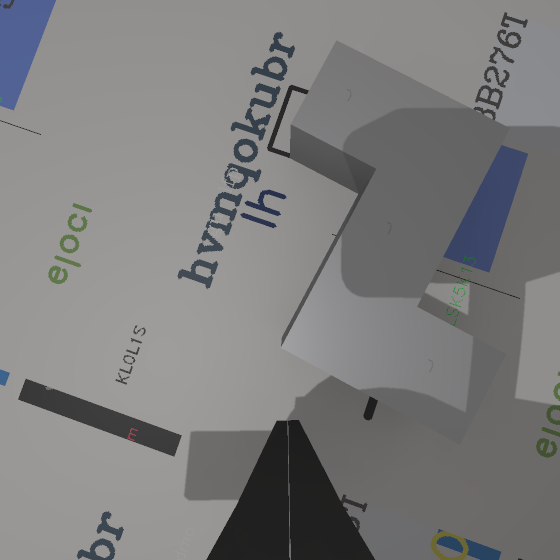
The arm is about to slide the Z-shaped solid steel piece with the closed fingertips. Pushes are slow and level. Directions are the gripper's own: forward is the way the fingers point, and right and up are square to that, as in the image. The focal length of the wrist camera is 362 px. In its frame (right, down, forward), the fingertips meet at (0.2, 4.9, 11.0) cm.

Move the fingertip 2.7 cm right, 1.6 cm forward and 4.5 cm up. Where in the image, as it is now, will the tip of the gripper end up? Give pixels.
(371, 281)

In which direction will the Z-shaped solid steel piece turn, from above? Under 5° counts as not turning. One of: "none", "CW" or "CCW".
none
